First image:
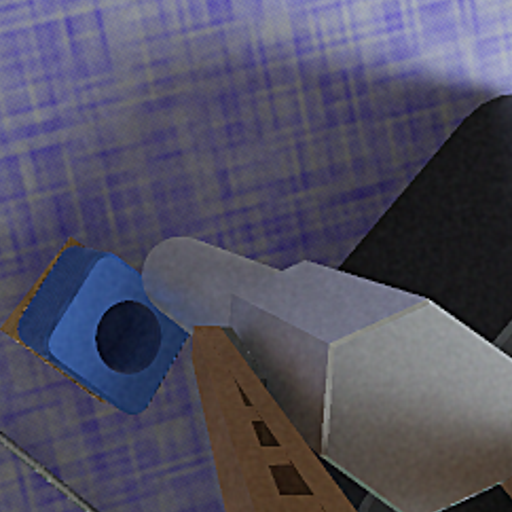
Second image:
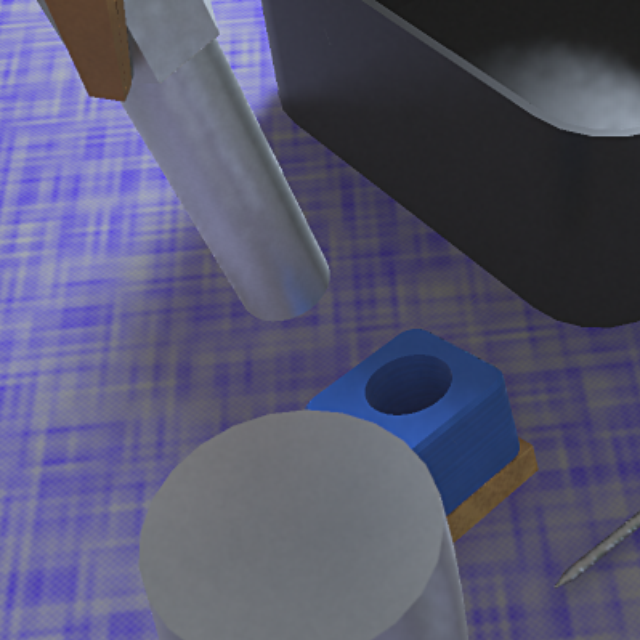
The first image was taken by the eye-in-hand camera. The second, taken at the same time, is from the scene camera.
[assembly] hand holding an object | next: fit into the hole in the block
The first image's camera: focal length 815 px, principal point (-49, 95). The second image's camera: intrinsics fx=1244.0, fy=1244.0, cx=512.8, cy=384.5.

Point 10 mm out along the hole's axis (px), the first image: (145, 344)
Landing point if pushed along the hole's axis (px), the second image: (323, 387)
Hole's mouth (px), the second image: (408, 384)
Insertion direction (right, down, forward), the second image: [0.17, 0.74, 0.65]
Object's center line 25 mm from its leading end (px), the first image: (213, 294)
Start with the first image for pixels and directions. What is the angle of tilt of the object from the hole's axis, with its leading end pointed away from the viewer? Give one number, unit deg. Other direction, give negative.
14
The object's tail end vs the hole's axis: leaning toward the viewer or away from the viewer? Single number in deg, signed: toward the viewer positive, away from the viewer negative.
14
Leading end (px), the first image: (182, 276)
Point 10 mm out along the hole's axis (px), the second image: (398, 351)
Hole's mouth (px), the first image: (128, 337)
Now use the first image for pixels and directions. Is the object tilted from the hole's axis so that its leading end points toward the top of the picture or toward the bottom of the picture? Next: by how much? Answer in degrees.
Up, 6 deg
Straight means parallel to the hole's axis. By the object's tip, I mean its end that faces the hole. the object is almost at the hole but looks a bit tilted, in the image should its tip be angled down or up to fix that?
its tip should be angled down.
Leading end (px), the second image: (285, 283)
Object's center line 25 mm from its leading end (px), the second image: (243, 208)
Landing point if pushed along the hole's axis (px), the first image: (126, 263)
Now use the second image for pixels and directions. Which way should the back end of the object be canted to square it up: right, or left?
It should be canted right.
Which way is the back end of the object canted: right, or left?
It's canted left.
